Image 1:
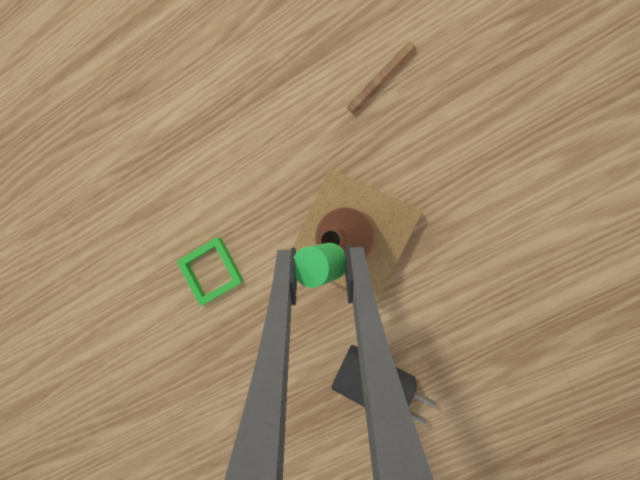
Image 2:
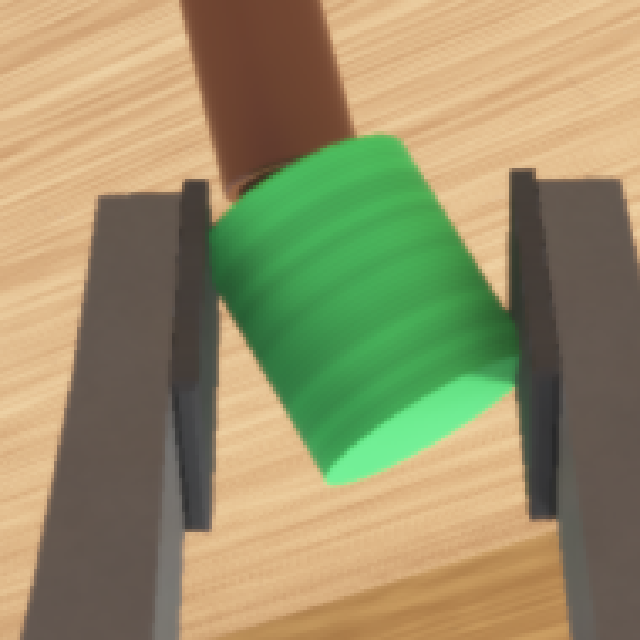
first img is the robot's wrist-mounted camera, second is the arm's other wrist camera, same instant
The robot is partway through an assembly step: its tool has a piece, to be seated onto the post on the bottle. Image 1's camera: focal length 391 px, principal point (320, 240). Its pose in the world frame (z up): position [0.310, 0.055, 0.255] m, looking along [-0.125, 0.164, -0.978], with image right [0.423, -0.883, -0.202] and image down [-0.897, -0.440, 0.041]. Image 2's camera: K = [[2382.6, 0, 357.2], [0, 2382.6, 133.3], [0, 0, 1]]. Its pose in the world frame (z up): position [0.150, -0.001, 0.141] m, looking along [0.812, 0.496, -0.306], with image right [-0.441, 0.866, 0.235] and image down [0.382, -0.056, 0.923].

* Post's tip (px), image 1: (330, 240)
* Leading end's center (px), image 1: (330, 261)
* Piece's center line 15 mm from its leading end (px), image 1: (312, 266)
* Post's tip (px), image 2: (294, 181)
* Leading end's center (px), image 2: (299, 199)
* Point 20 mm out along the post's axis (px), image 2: (360, 454)
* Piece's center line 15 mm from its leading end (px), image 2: (412, 389)
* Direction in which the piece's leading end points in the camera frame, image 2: [-0.50, -0.81, 0.30]
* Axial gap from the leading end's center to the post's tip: 4.0 mm
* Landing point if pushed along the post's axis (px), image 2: (286, 144)
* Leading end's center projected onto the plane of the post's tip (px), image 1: (332, 260)
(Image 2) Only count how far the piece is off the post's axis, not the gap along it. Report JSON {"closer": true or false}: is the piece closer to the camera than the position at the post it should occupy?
{"closer": true}
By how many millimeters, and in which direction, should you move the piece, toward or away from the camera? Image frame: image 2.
8.8 mm away from the camera
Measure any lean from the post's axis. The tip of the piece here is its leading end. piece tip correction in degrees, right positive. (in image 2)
16
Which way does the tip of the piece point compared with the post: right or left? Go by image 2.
Left
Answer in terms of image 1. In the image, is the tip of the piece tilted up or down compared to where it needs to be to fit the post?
up
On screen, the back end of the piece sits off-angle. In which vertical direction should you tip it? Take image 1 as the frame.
Up
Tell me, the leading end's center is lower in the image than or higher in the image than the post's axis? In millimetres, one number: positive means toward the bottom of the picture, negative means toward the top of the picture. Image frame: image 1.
8.8
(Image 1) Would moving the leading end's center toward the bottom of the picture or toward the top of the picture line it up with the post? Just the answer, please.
Up
